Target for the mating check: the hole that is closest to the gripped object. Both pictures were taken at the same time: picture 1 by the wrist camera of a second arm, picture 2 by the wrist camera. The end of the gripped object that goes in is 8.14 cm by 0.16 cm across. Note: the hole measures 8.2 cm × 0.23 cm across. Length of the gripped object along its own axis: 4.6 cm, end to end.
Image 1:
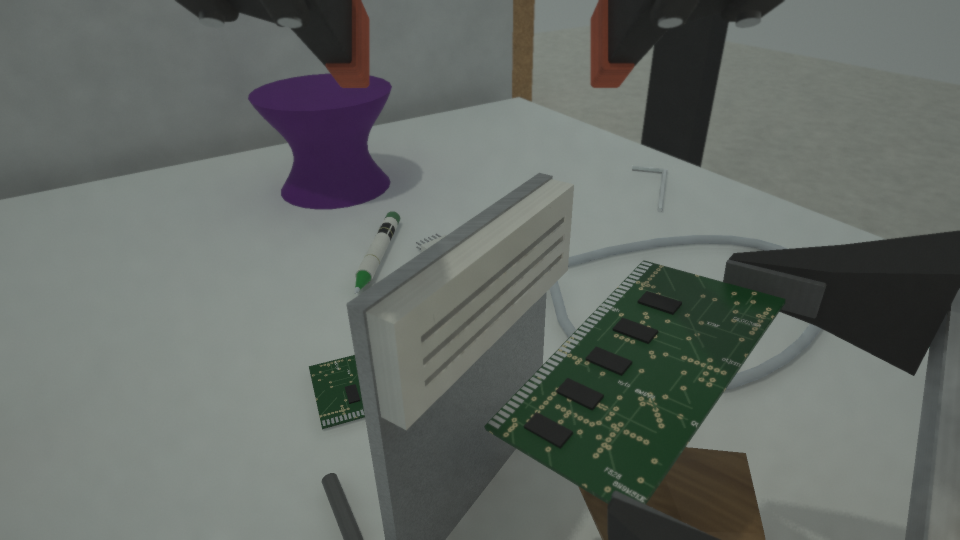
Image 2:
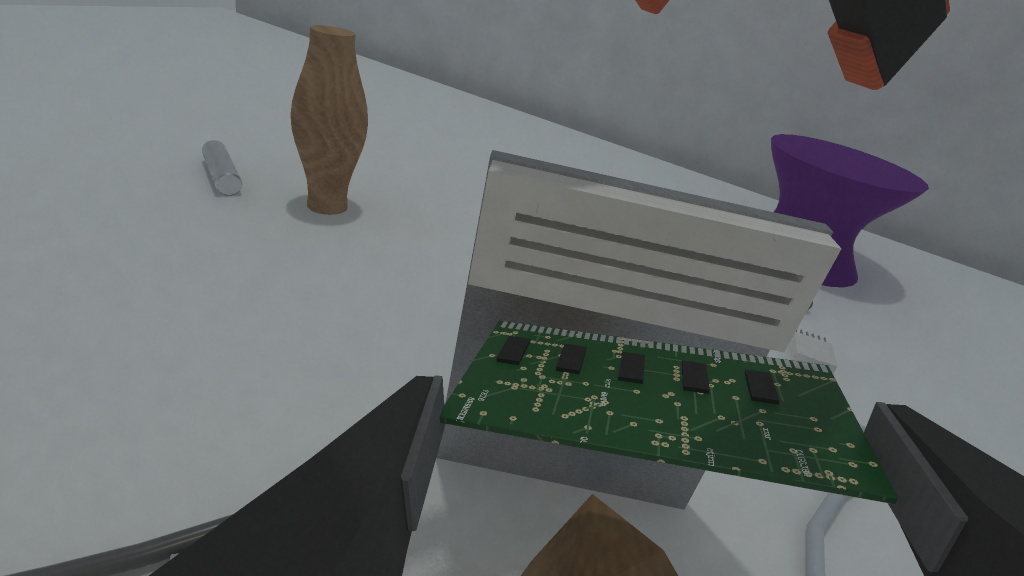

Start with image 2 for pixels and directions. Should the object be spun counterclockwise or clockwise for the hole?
Clockwise

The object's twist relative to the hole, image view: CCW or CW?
CCW

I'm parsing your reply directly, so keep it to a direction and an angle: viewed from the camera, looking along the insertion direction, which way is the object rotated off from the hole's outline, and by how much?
counterclockwise 11°

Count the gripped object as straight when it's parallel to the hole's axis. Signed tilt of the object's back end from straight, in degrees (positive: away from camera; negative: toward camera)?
-11°

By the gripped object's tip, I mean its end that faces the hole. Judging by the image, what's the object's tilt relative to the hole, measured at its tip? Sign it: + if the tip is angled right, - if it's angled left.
6°

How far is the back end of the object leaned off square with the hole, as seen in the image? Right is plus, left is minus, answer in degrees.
-6°

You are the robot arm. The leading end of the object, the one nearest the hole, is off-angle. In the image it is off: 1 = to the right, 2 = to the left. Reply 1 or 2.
1
